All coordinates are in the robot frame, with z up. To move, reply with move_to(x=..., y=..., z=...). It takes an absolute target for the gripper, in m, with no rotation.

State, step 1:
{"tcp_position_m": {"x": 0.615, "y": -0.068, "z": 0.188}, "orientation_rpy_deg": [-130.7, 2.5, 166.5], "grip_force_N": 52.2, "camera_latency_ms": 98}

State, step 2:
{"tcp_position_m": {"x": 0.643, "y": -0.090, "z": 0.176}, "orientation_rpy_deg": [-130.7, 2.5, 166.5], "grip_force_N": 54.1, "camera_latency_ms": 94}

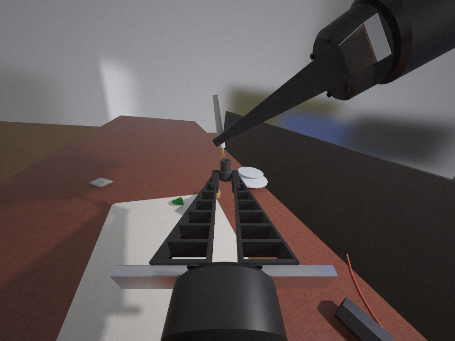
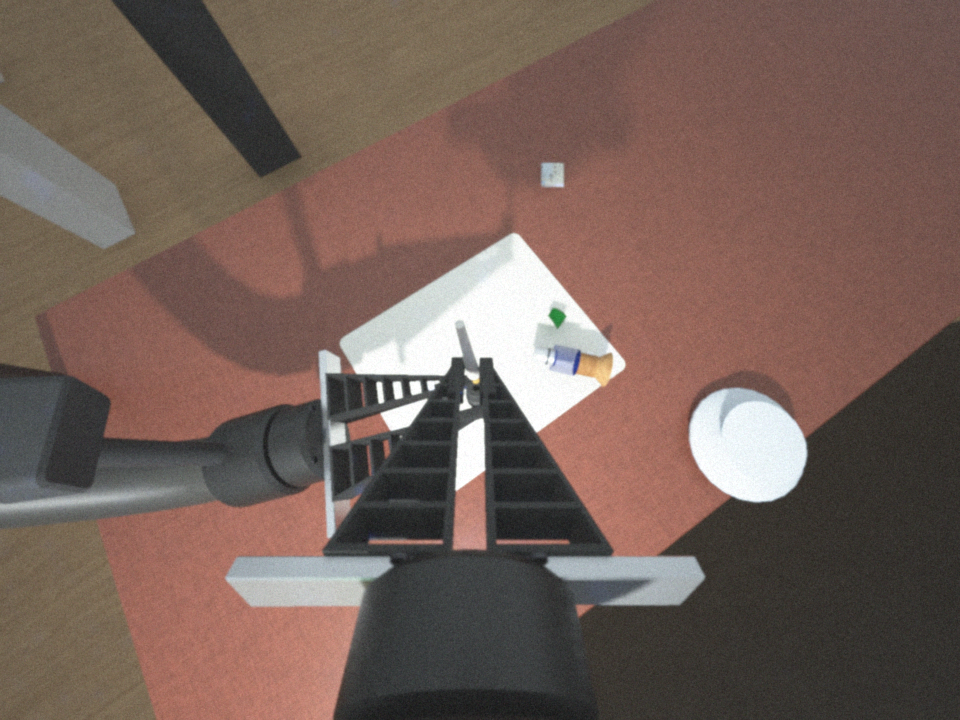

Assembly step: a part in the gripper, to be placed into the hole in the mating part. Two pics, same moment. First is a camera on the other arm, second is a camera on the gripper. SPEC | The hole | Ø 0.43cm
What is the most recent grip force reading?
54.1 N
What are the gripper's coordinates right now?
{"x": 0.643, "y": -0.090, "z": 0.176}
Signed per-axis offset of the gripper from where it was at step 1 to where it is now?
{"x": 0.028, "y": -0.022, "z": -0.012}
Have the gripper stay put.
move_to(x=0.643, y=-0.090, z=0.176)
